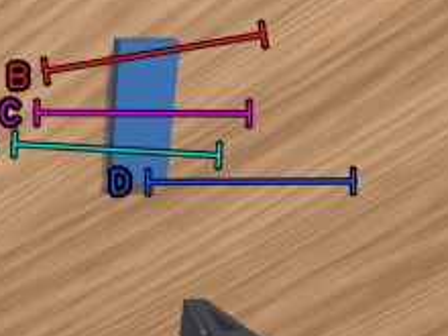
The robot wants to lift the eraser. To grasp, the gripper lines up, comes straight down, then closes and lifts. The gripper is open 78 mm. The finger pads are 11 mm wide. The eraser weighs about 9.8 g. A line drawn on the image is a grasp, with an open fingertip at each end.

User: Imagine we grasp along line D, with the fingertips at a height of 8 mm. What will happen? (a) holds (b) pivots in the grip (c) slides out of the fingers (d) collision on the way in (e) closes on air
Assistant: d
